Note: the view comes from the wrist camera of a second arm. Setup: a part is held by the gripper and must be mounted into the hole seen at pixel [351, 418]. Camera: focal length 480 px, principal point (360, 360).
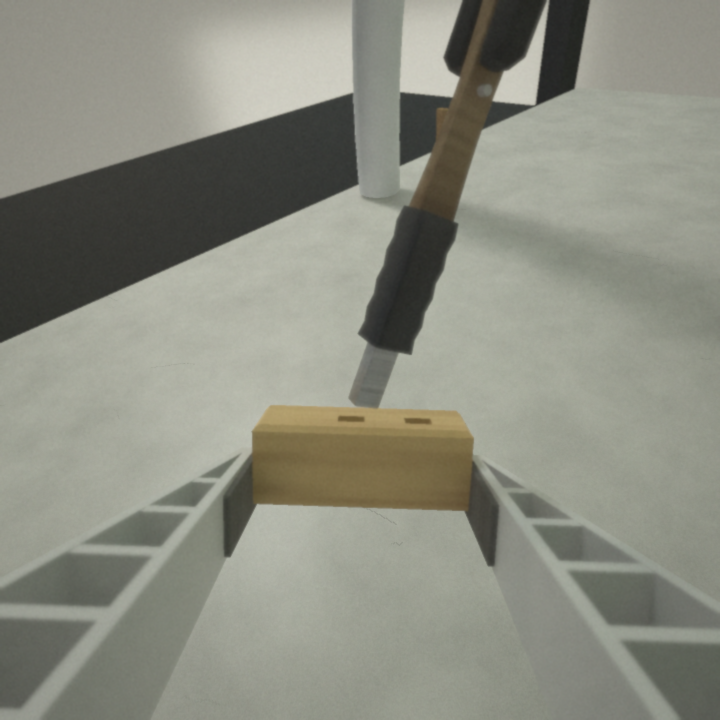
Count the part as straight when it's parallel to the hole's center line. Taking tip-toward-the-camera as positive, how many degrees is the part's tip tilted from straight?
-3 degrees
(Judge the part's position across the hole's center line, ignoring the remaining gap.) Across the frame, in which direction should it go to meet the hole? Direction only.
left
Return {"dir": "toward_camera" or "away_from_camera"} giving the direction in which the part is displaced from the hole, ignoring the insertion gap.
{"dir": "toward_camera"}
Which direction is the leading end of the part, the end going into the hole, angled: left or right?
left
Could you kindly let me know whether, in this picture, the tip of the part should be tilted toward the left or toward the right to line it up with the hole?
The tip should be tilted toward the right.
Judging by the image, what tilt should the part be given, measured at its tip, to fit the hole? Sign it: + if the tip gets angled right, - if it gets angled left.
17°
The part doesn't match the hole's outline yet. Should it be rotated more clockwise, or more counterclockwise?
It should be rotated more clockwise.
